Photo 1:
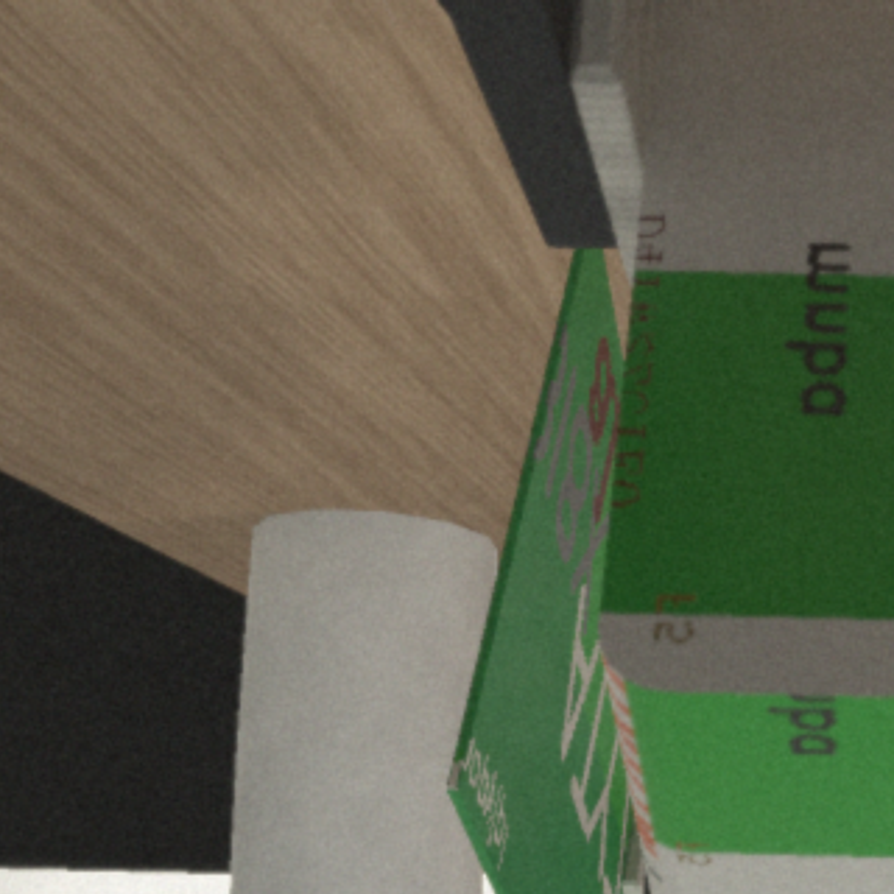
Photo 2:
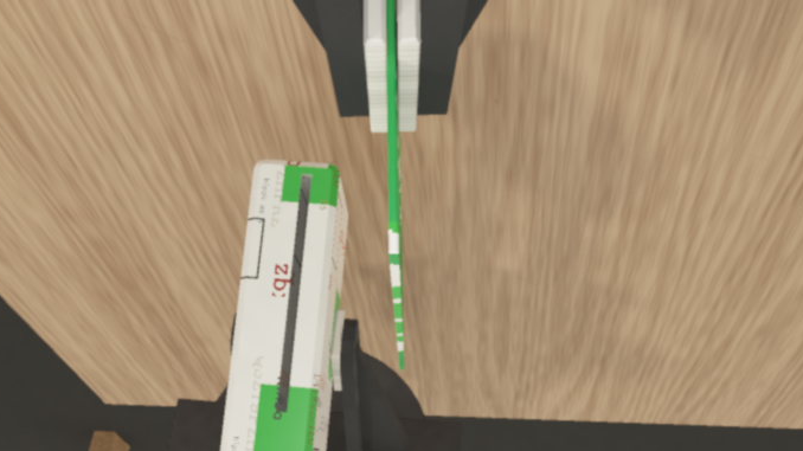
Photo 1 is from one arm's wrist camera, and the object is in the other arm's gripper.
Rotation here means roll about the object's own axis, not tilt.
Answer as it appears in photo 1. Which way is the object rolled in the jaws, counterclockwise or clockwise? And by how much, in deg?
0 degrees
